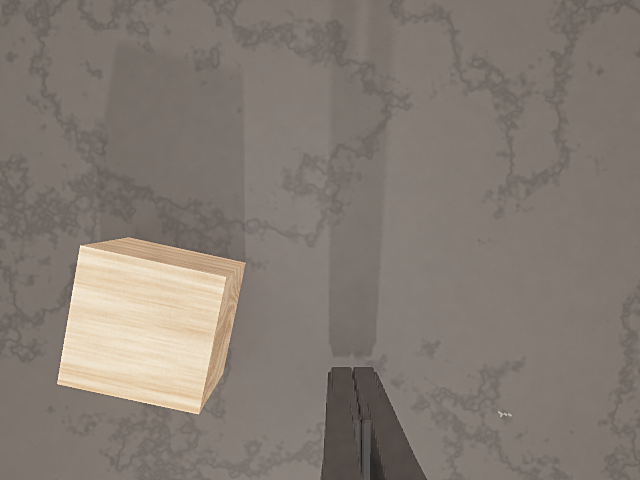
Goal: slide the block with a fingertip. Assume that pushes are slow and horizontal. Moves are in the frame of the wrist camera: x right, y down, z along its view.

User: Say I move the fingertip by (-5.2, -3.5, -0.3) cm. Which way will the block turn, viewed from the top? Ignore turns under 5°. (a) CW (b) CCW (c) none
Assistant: b

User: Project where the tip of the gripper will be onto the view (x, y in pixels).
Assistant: (204, 298)

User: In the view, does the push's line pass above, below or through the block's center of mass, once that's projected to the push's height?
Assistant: Above it
